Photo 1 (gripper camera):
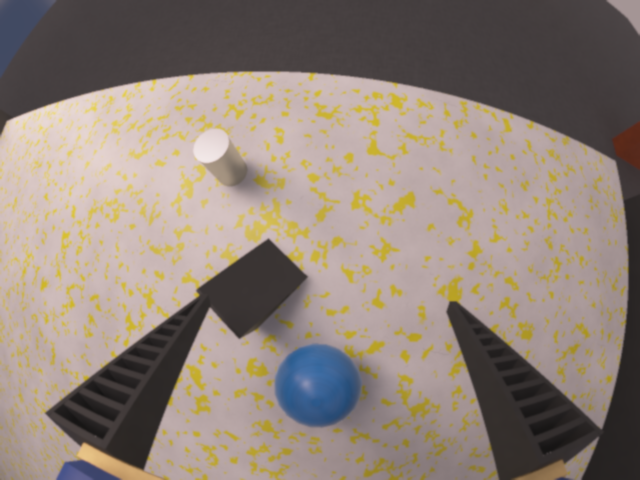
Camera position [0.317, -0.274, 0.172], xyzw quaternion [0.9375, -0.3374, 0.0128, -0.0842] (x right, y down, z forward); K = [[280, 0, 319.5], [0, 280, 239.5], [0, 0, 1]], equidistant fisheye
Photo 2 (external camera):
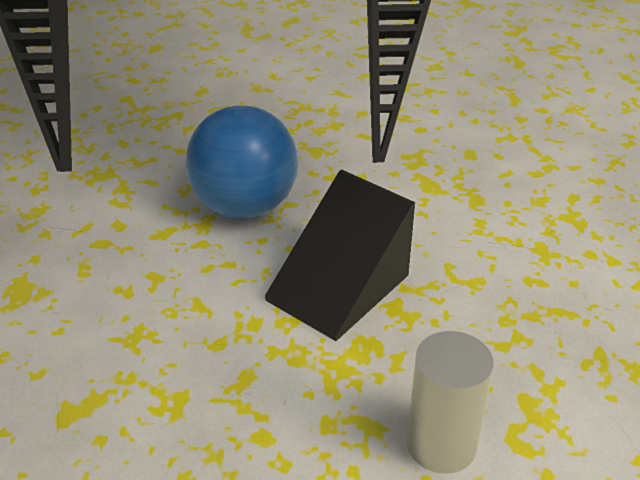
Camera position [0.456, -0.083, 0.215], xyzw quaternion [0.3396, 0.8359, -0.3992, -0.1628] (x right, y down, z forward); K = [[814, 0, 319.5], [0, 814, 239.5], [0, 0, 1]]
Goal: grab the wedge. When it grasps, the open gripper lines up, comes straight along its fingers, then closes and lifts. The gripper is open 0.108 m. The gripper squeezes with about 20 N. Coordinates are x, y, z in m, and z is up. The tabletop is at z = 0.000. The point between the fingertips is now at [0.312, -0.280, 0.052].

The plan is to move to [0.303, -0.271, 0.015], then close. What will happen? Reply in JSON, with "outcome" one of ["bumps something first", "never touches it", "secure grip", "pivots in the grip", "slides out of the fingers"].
{"outcome": "bumps something first"}

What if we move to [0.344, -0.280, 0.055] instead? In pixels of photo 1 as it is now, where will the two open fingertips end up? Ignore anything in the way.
[261, 254] and [494, 259]

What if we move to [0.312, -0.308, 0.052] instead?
[246, 349] and [479, 348]
